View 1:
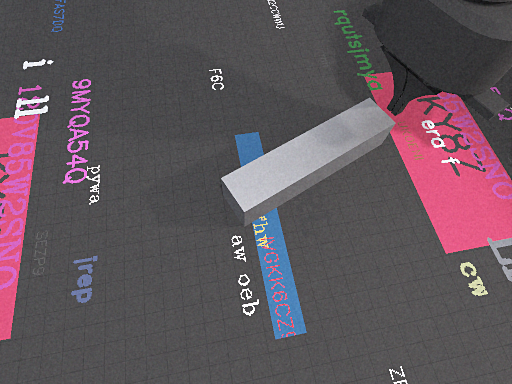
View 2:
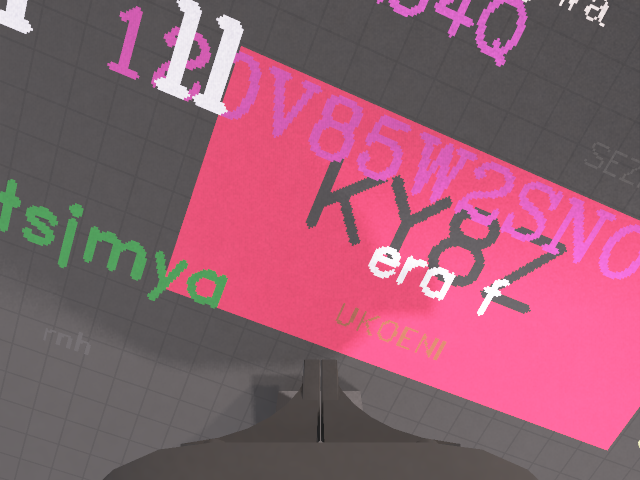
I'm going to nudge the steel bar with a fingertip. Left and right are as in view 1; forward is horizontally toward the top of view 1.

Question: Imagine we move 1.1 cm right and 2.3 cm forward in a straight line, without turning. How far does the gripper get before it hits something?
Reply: All the way
